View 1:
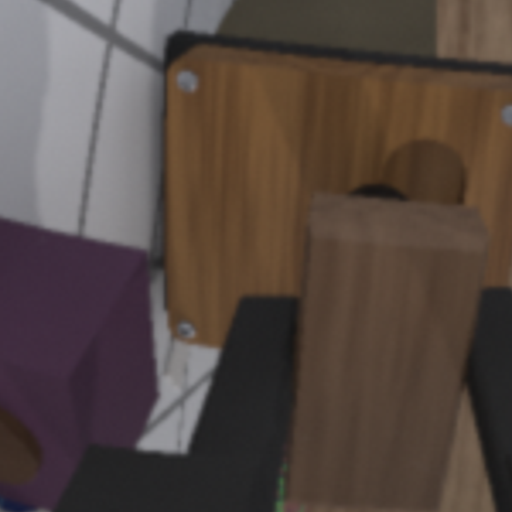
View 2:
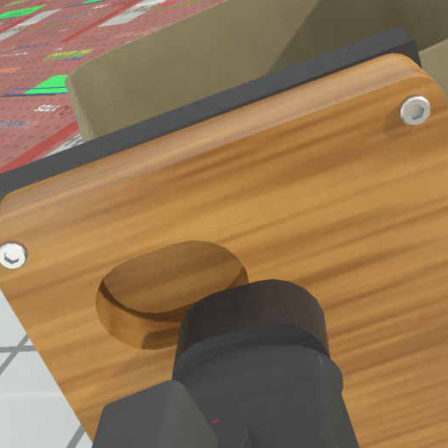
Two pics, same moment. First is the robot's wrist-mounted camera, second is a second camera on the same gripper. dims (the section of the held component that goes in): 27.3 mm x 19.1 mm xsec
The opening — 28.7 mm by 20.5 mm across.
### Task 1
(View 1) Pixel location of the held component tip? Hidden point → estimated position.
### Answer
(373, 233)
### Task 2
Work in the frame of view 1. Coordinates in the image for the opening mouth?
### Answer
(422, 193)
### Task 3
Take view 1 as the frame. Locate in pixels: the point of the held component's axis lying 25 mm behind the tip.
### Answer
(374, 275)
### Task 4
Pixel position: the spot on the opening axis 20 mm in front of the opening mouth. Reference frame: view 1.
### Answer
(422, 229)
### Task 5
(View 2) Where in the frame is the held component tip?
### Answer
(252, 327)
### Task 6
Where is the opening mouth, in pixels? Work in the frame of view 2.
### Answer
(172, 297)
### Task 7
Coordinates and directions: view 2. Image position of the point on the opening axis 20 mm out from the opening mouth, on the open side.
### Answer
(173, 365)
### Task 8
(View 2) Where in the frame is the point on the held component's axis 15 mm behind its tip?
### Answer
(251, 376)
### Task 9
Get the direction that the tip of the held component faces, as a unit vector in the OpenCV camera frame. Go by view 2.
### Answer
[0.04, -0.42, 0.91]
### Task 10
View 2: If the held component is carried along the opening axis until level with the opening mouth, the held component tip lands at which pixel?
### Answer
(251, 322)
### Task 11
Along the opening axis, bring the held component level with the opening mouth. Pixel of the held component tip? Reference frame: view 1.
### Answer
(374, 230)
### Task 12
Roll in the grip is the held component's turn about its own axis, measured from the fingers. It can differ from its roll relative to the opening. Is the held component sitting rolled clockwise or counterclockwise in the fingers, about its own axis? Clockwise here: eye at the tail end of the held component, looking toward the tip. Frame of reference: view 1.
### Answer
clockwise
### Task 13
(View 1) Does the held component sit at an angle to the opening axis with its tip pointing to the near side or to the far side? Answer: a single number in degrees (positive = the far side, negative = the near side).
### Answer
5
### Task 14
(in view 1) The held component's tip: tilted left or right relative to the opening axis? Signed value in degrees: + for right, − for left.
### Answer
-4
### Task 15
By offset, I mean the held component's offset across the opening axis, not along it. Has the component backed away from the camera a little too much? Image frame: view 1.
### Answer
Yes
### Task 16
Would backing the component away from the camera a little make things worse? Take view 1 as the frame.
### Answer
Yes
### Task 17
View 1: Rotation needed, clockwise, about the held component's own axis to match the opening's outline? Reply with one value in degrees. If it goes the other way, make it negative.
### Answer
-1
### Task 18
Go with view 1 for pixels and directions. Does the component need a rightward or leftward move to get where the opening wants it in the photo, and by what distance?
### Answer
Rightward, 11.1 mm
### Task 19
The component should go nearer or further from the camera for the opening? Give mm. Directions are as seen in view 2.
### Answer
Nearer, 7.2 mm.
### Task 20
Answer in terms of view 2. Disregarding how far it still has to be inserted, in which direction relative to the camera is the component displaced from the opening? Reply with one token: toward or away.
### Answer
away
